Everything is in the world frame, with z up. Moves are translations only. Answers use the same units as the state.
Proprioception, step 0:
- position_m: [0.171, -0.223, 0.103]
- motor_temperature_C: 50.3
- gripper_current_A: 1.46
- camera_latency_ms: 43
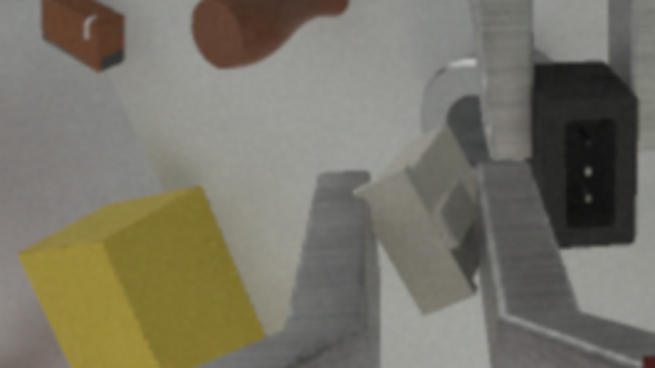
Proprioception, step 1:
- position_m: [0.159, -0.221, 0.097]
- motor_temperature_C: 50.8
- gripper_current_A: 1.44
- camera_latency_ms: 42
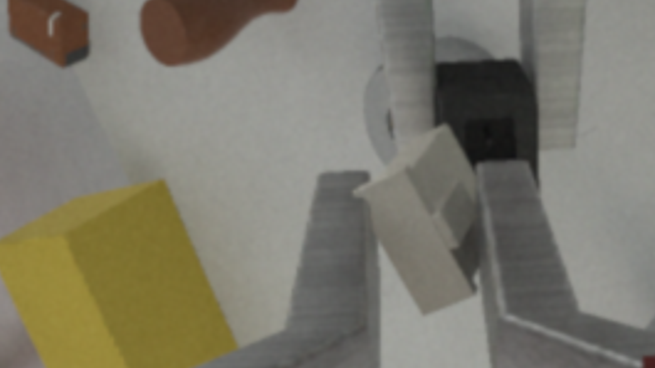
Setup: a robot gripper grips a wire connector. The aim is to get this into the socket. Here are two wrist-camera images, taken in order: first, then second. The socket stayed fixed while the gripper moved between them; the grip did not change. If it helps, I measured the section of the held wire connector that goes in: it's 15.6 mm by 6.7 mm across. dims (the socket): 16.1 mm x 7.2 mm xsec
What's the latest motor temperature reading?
50.8 C
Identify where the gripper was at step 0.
[0.171, -0.223, 0.103]
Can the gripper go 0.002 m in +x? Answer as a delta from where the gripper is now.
[0.002, 0.000, 0.000]
